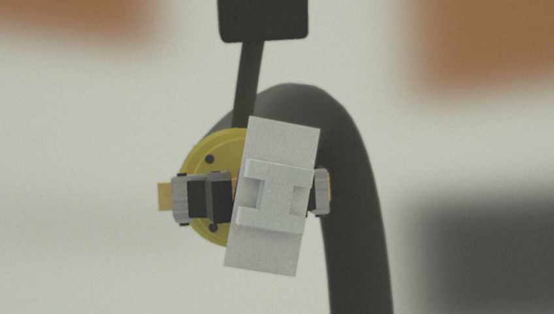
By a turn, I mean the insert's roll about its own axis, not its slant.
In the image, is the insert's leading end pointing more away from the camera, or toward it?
toward
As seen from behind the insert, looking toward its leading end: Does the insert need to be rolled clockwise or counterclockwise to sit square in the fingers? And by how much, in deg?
clockwise, 13.1°
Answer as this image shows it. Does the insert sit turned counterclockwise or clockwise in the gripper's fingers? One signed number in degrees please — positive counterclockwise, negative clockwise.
-13.1
